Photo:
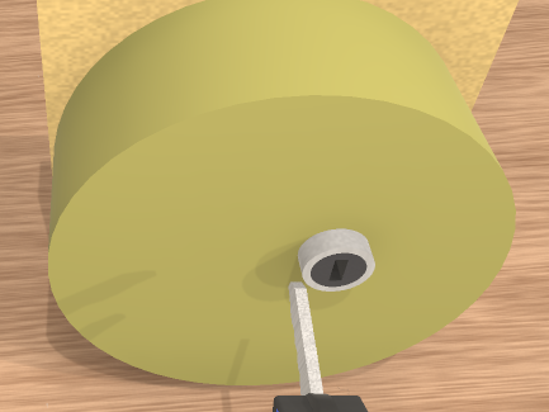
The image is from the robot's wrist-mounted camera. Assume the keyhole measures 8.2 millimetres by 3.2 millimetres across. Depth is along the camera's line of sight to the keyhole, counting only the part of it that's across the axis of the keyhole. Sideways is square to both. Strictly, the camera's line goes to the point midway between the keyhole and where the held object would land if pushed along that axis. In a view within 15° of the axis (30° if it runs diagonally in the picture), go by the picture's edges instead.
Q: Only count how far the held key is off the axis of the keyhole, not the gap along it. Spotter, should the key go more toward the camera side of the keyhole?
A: No
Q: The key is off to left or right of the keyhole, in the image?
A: Left
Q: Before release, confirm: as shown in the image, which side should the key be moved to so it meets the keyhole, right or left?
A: Right
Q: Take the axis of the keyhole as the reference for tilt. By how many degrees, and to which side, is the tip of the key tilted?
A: 4° to the right
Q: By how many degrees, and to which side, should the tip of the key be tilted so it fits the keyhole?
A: 4° to the left
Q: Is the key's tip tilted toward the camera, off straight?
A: Yes.
